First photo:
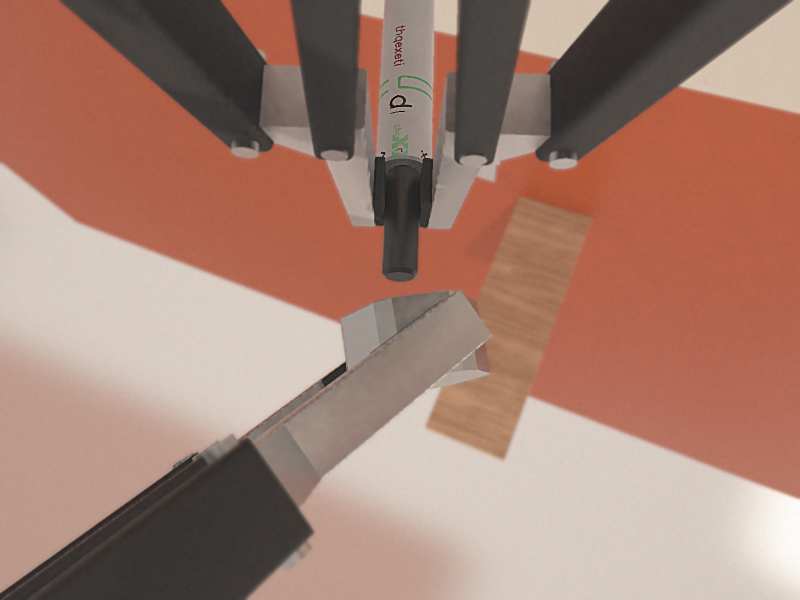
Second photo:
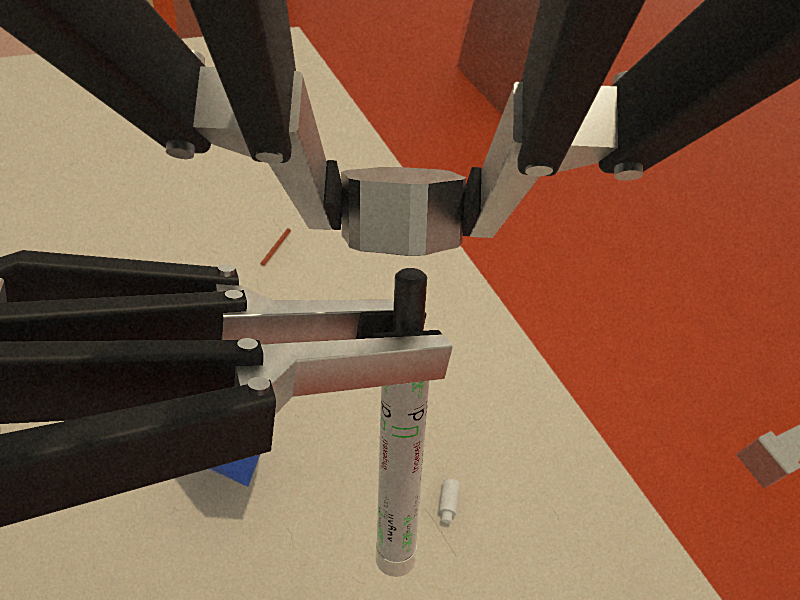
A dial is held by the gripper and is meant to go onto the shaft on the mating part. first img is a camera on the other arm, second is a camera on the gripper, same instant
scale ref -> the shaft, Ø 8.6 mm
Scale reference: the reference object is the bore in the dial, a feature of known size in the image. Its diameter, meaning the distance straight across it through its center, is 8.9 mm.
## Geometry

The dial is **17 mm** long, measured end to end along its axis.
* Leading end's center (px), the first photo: (408, 310)
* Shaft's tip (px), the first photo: (399, 277)
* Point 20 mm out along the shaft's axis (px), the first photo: (396, 361)
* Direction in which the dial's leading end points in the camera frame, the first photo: [-0.16, -0.95, 0.25]
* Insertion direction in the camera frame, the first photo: [0.04, -0.95, 0.32]
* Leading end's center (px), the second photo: (401, 240)
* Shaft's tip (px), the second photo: (411, 273)
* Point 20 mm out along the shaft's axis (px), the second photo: (415, 202)
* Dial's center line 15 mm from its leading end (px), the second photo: (402, 181)
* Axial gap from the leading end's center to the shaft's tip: 8.9 mm
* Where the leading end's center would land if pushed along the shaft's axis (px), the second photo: (399, 271)
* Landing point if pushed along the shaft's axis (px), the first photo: (409, 274)
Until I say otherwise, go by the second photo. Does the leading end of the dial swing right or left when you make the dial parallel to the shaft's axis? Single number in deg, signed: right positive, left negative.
-1
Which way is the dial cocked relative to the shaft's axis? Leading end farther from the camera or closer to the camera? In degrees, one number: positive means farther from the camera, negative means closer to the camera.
-12
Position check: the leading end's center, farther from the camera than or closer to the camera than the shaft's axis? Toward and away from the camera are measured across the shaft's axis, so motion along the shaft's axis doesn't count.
Farther
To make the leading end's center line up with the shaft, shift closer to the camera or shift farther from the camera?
Closer
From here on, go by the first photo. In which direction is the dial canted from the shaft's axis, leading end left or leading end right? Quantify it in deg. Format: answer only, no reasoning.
Left, 11°
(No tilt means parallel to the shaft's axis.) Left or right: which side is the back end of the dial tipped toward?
Right
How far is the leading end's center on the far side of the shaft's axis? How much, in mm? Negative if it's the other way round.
-2.3
